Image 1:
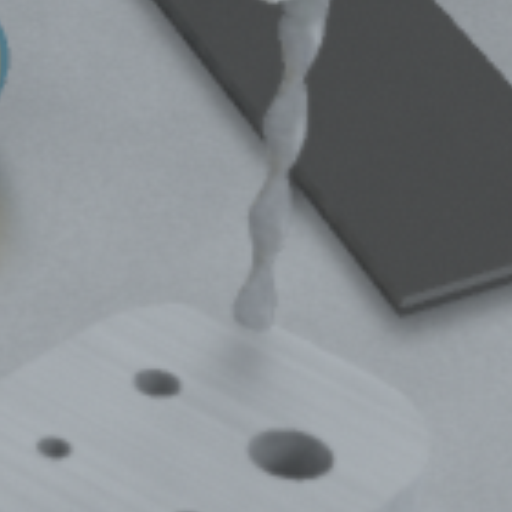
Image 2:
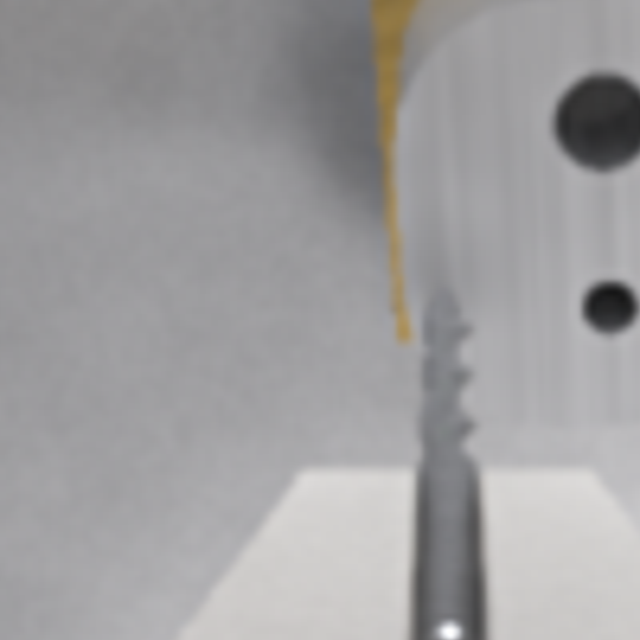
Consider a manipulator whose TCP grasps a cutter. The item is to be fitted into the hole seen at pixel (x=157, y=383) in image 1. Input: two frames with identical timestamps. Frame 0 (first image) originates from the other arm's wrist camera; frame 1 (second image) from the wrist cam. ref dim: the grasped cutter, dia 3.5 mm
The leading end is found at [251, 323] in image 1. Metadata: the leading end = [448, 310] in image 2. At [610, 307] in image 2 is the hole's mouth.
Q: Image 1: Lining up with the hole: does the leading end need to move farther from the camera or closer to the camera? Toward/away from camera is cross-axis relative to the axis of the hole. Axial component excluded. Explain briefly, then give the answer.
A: Image 1: leading end at [251, 323], hole at [157, 383]
Image 2: leading end at [448, 310], hole at [610, 307]
Let g be the gap along the axis, d the offset away from image 1's camera, and s the offset to the right in image 1
s ≈ 6.7 mm
In image 1 it looks 5.9 mm out along the axis: 0.83 g + 0.55 d - 0.01 s = 5.9
In image 2 it looks -10.9 mm across the axis (right is positive): -0.92 d - 0.38 s = -10.9
Solving: g = 1.2 mm, d = 9.1 mm
Answer: closer
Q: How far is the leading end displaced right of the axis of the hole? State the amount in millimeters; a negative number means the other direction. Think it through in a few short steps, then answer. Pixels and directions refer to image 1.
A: Leading end at [251, 323], hole at [157, 383]
Gap along the axis ≈ 1.2 mm
Pushed straight in, it lands at [249, 336]
Its miss has a component of 83.7 px right
Scale that way ≈ 12.41 px/mm
Offset = 83.7 / 12.41 = 6.7 mm
Answer: 6.7
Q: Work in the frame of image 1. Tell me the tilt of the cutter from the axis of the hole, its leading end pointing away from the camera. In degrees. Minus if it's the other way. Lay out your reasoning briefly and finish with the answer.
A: Leading end at [251, 323]
20 mm back along its center line: [287, 111]
If it were straight, that would be at [285, 110]
The difference has a component of 0.4 px closer to the camera
At about 5.98 px/mm, that's 0.4 / 5.98 = 0.1 mm
Its back end leans asin(0.1 / 20) = 0° that way
Answer: 0
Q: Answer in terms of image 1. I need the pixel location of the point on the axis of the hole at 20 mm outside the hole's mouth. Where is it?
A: [188, 166]
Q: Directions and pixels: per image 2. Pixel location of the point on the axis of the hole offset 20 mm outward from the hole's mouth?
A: [632, 415]
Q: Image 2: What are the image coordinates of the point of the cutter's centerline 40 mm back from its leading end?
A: [448, 555]
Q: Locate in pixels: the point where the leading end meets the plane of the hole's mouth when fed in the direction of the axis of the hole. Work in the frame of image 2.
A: [448, 304]
